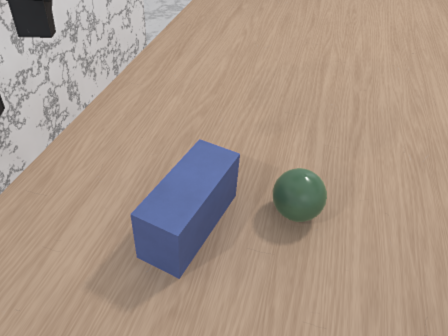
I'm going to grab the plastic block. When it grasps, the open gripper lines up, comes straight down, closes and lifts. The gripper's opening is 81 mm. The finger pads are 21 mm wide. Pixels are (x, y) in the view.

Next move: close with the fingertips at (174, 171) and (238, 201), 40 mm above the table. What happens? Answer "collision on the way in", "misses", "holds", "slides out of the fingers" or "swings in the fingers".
holds
